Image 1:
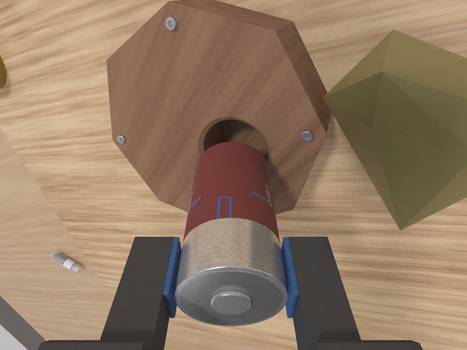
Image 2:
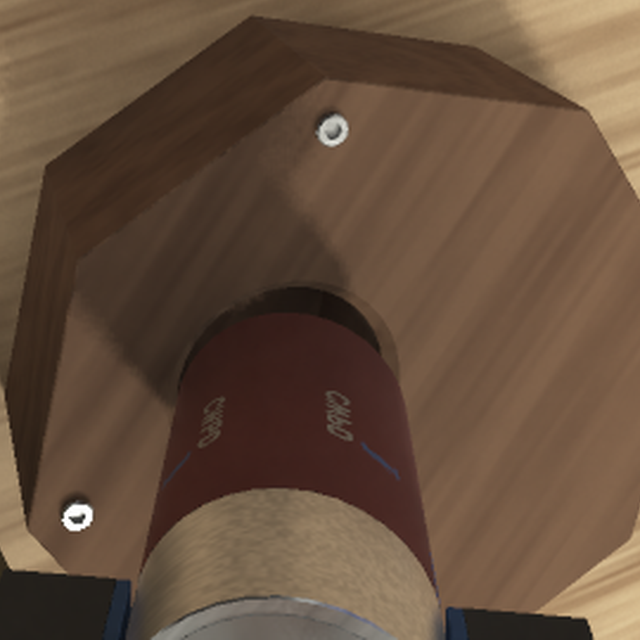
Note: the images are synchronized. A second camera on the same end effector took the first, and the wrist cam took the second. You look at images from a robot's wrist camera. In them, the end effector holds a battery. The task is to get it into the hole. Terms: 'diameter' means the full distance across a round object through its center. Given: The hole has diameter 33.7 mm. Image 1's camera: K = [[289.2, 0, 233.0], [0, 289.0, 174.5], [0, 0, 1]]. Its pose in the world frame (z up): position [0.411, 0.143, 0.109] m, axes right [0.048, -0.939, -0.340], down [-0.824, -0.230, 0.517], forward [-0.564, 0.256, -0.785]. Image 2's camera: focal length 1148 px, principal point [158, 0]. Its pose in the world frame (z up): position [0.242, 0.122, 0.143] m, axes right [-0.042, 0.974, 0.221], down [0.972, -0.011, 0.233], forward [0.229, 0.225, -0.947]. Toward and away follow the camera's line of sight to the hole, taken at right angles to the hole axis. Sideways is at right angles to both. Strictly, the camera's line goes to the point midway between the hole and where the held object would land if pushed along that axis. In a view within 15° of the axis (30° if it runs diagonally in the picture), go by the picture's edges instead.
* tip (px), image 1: [231, 172]
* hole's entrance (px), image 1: [233, 154]
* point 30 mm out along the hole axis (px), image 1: [208, 188]
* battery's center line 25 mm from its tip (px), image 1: [231, 211]
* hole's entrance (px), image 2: [285, 392]
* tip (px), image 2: [290, 419]
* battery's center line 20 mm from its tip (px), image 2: [288, 500]
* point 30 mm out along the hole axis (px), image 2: [361, 521]
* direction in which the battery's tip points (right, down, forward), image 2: [0.12, -0.16, 0.98]
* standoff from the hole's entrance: 11.1 mm
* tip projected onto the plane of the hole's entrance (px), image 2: [266, 377]
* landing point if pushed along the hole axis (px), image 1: [239, 160]
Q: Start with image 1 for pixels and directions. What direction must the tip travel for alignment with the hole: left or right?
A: left
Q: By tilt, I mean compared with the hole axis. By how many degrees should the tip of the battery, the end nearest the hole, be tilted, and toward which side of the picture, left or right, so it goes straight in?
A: 19.7° to the right
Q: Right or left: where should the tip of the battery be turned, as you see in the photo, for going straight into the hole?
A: right
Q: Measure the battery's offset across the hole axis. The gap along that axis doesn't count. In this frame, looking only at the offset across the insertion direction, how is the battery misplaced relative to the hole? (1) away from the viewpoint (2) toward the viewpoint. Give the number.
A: 1
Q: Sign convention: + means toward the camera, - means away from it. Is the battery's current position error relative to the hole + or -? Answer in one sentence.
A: The error is -.
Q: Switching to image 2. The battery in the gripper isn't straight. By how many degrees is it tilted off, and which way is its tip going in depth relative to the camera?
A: 13.8°, tip away from the camera
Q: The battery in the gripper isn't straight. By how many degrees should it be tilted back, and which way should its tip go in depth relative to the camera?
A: 13.8°, tip toward the camera
